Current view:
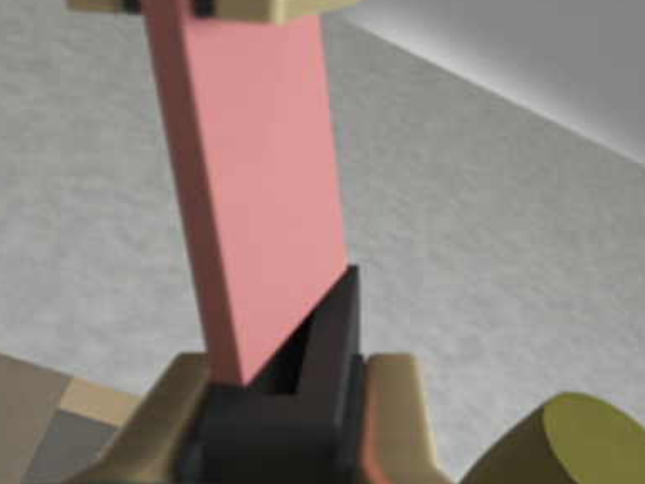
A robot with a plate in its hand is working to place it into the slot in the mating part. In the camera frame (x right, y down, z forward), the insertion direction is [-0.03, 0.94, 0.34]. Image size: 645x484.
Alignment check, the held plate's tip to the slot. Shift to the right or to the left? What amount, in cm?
0.08 cm right
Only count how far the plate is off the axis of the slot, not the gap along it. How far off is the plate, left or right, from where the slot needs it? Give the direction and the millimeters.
0.8 mm left
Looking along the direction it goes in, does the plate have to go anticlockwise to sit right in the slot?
Yes
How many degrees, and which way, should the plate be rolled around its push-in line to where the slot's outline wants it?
18° counterclockwise.
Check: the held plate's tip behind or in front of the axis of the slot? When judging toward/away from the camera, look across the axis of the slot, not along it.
In front
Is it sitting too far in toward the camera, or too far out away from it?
Too far in toward the camera
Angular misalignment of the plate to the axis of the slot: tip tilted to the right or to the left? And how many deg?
5 degrees right
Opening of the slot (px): (294, 328)
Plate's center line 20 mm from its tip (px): (267, 177)
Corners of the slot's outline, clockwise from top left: (292, 278), (322, 278), (296, 395), (256, 395)
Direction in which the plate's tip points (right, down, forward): [0.06, 0.94, 0.34]
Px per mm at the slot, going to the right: 7.4
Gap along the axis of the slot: 0.24 cm
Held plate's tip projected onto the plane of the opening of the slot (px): (288, 335)
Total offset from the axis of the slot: 0.18 cm
